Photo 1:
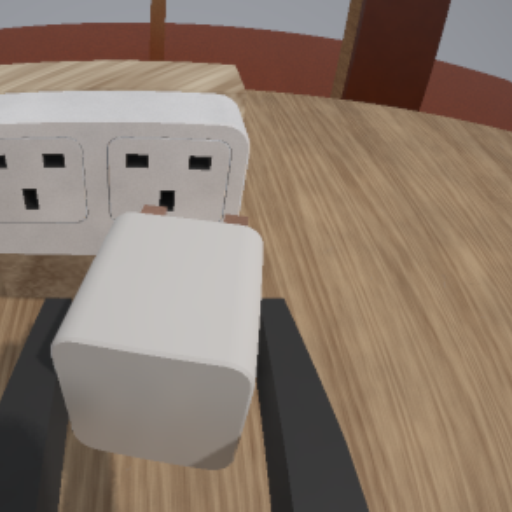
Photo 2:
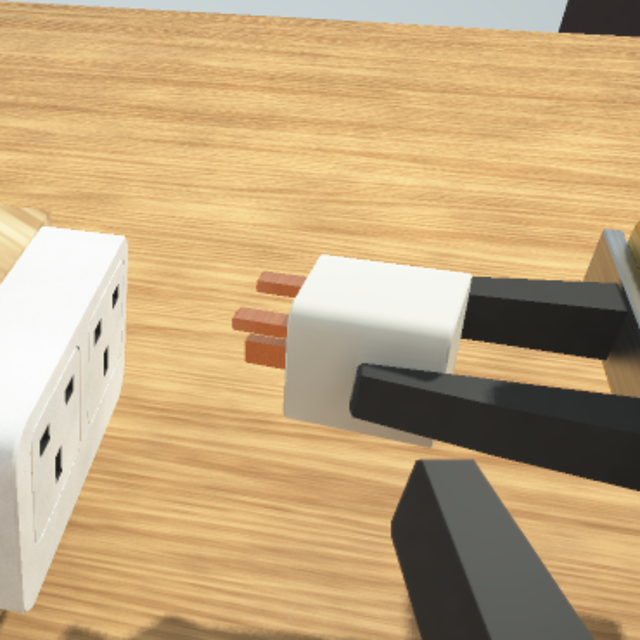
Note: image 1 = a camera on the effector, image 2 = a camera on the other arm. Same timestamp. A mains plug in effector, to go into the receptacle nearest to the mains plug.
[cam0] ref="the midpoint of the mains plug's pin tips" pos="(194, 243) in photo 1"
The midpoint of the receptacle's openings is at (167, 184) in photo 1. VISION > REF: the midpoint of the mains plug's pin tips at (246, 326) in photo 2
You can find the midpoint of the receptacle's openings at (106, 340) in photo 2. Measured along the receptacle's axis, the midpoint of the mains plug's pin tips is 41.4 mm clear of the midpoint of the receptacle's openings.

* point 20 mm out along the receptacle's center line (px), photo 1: (168, 217)
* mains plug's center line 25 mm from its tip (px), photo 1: (179, 303)
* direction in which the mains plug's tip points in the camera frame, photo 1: [0.20, -0.63, 0.75]
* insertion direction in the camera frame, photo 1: [0.00, -0.71, 0.70]
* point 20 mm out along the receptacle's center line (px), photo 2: (170, 349)
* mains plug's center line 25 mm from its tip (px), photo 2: (331, 340)
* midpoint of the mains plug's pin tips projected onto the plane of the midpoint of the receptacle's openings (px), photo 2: (112, 308)
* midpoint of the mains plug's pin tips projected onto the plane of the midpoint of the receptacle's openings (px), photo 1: (188, 167)

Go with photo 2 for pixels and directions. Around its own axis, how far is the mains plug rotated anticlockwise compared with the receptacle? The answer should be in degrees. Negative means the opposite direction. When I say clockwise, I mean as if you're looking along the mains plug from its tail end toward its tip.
2

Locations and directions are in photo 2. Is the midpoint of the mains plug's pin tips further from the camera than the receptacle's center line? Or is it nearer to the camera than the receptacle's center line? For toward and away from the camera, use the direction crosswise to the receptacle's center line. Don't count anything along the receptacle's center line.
further

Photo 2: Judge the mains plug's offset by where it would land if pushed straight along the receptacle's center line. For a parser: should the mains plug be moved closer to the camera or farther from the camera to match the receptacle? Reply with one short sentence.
It should be moved closer to the camera.

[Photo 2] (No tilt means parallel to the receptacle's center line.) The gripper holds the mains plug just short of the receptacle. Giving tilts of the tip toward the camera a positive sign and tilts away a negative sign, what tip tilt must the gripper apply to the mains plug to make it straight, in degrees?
+12°

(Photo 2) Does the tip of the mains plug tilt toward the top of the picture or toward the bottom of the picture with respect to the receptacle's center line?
up

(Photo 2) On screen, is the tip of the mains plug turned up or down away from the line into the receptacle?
up
